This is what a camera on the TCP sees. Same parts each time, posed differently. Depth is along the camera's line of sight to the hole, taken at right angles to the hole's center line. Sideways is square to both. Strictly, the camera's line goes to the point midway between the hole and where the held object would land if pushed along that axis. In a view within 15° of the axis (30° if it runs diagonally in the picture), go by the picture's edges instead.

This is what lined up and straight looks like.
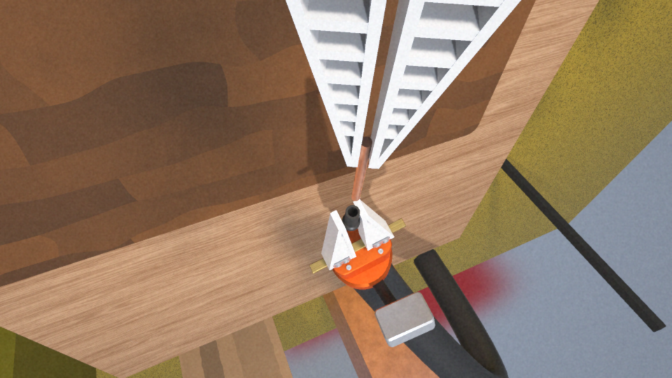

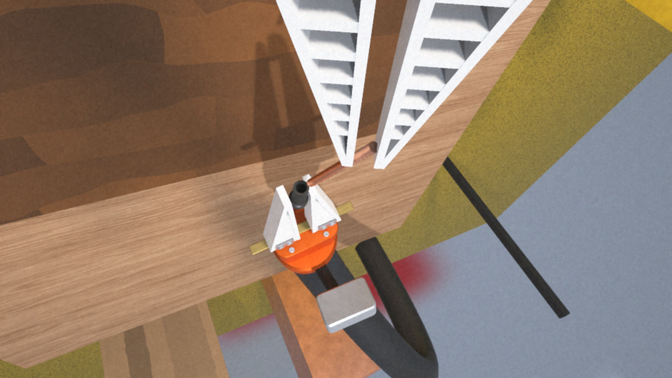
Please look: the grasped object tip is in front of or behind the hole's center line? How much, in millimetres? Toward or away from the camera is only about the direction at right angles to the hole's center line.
behind, 1.2 mm
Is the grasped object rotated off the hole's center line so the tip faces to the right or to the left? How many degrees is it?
left, 18 degrees
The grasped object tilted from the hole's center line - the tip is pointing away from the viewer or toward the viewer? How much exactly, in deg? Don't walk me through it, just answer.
away, 1 degree

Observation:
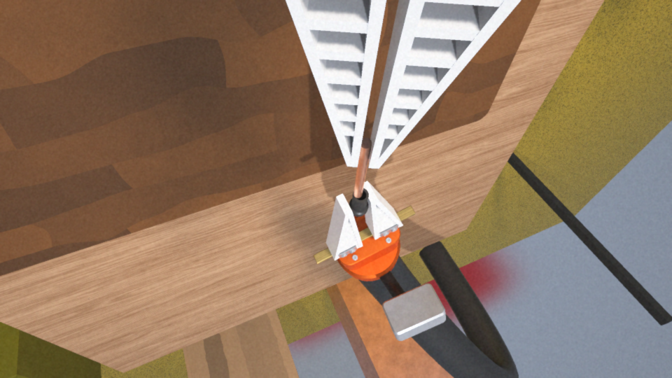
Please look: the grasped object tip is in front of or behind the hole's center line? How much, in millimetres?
in front, 1.4 mm
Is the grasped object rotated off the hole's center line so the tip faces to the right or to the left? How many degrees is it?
right, 1 degree
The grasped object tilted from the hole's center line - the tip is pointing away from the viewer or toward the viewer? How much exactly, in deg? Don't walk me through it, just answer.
away, 2 degrees

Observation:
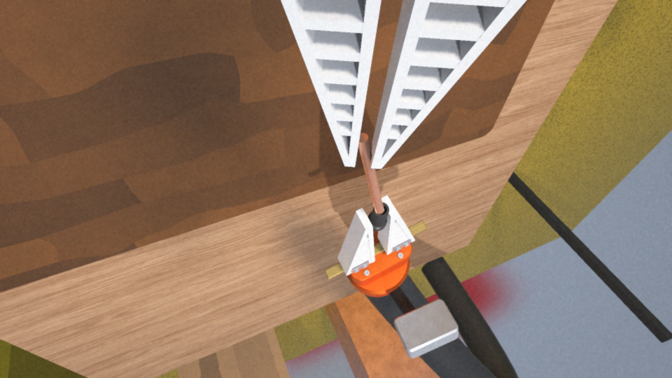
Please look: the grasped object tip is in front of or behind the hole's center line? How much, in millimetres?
in front, 4.5 mm
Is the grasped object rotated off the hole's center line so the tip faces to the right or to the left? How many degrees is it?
right, 15 degrees
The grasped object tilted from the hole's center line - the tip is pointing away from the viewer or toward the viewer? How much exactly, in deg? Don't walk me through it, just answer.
toward, 2 degrees

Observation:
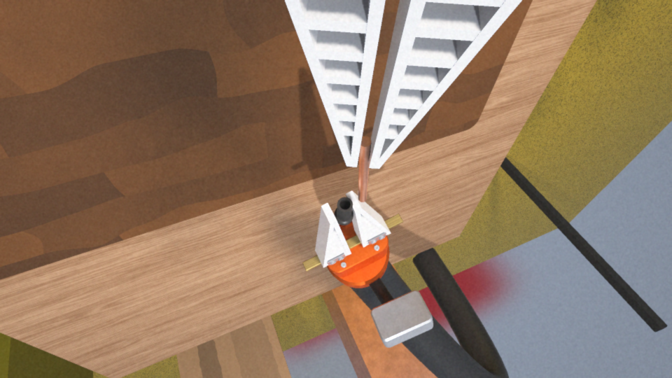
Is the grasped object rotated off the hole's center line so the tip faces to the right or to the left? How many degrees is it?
right, 4 degrees
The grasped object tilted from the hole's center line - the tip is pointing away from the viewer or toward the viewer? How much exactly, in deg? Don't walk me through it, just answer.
0 degrees
